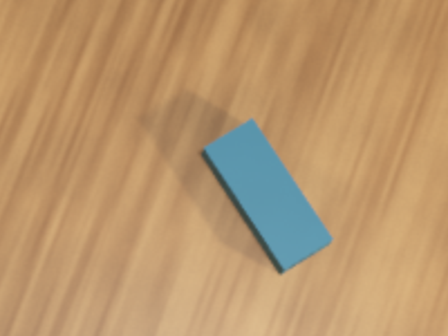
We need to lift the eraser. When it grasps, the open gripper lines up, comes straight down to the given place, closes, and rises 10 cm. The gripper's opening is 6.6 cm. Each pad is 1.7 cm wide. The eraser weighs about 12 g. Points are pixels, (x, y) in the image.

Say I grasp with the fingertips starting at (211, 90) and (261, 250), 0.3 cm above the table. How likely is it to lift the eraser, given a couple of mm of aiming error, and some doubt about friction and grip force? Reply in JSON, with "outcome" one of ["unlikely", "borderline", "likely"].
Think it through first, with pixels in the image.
Way in: a finger hits the eraser at (286, 241).
Answer: {"outcome": "unlikely"}
